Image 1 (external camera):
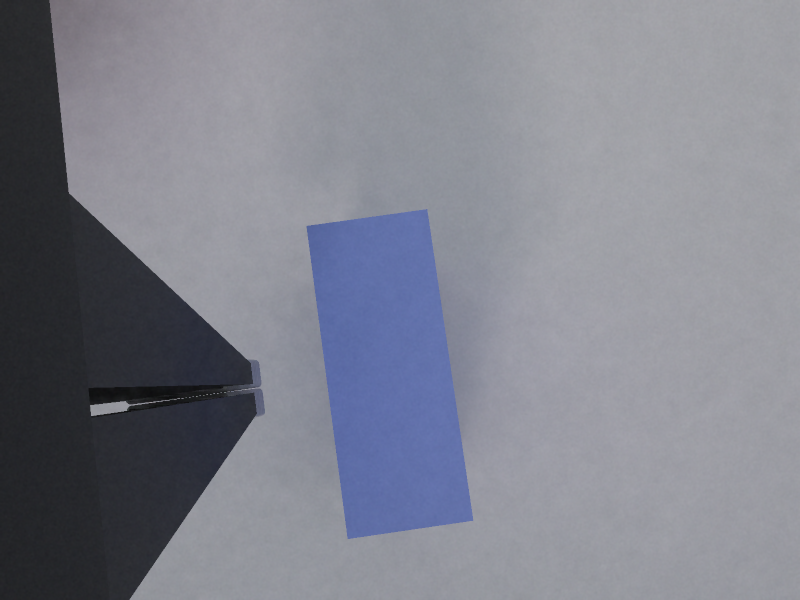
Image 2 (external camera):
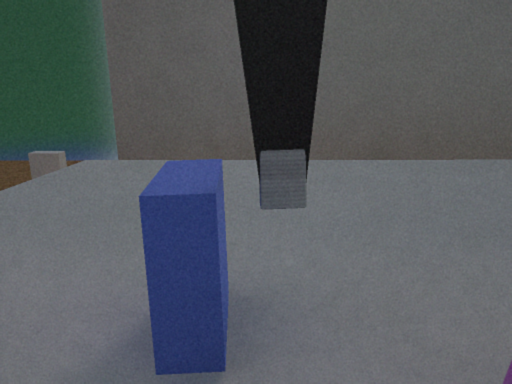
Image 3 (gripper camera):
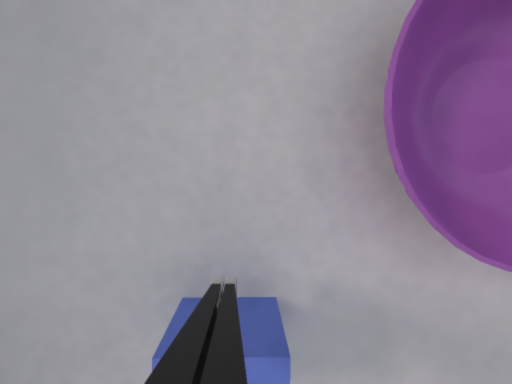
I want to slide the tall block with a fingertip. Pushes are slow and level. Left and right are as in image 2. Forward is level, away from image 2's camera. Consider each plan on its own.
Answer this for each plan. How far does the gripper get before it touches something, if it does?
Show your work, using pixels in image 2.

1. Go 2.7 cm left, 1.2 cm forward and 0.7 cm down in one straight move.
Path of the gripper's tip: (282, 204) to (218, 215)
Height above the table: 5.3 cm to 4.6 cm
After 1.8 cm, a finger hits the tall block at (218, 172).
Answer: About 1.8 cm

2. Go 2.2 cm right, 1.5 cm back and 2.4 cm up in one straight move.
Path of the gripper's tip: (282, 204) to (345, 149)
Height above the table: 5.3 cm to 7.8 cm
Nothing is in the way.
Answer: All the way

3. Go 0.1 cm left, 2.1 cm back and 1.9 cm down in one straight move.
Path of the gripper's tip: (282, 204) to (282, 268)
Height above the table: 5.3 cm to 3.5 cm
Nothing is in the way.
Answer: All the way

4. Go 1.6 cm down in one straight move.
Path of the gripper's tip: (282, 204) to (283, 242)
Height above the table: 5.3 cm to 3.7 cm
Nothing is in the way.
Answer: All the way
